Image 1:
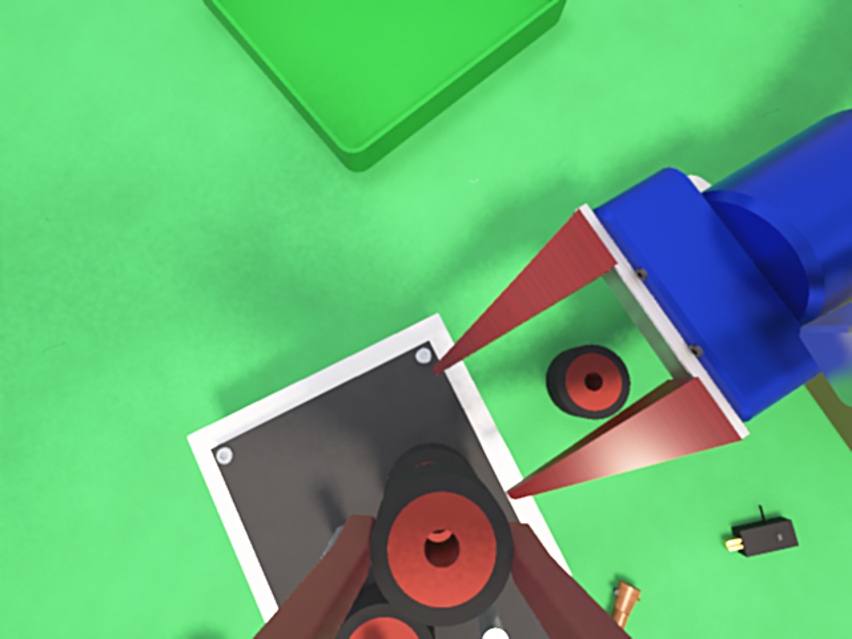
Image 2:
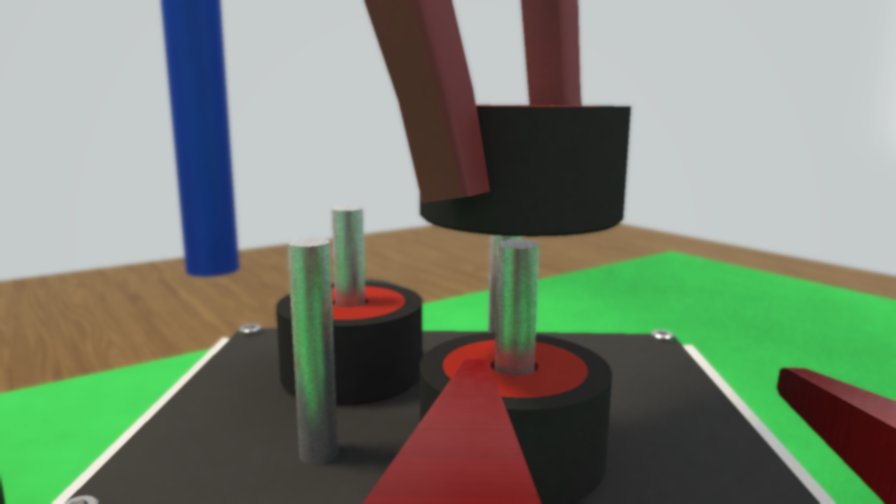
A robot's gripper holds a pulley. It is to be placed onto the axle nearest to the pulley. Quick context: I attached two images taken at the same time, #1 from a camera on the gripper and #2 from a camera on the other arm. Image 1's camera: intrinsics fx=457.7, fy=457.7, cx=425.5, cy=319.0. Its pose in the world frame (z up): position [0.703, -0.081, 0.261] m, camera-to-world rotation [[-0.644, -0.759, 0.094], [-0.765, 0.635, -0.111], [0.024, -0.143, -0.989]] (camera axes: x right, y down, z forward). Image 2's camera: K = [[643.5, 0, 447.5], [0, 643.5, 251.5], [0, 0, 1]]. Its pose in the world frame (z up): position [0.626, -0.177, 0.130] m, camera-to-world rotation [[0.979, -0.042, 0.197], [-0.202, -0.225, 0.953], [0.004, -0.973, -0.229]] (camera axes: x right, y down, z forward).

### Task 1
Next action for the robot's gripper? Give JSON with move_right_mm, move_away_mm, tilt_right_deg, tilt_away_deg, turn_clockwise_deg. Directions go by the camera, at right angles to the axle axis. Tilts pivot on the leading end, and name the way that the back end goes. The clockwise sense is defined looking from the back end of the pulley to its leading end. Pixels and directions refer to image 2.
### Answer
{"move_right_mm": -0.2, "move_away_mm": 0.2, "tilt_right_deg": 0, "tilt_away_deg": 0, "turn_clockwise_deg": 0}
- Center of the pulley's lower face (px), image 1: (438, 525)
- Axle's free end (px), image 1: (436, 521)
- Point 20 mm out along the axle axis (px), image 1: (440, 541)
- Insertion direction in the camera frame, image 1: [-0.02, 0.14, 0.99]
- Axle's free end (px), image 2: (518, 244)
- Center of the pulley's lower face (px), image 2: (519, 216)
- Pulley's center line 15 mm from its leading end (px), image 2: (522, 139)
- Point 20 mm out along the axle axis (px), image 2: (521, 141)
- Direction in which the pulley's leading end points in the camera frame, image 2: [0.00, 0.97, 0.23]
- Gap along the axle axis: 5.5 mm
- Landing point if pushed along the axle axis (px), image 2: (518, 244)
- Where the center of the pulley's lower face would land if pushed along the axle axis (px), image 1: (437, 520)
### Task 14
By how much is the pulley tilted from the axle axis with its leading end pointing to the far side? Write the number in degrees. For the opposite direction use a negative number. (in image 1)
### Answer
0
